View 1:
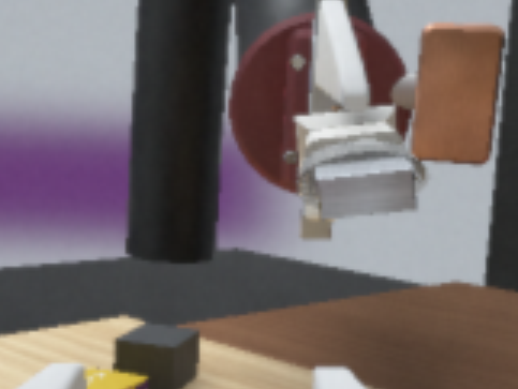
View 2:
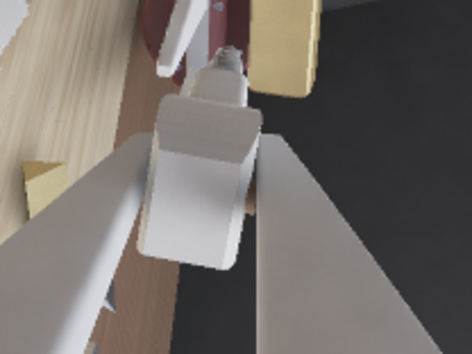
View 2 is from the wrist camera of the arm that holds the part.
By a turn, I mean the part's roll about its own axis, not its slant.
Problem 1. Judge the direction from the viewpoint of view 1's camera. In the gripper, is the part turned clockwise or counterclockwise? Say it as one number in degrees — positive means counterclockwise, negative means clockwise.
10

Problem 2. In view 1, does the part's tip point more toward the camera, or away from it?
toward

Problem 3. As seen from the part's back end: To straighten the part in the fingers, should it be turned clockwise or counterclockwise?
counterclockwise

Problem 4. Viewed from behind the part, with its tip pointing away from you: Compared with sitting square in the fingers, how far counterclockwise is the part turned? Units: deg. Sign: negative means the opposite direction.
-10
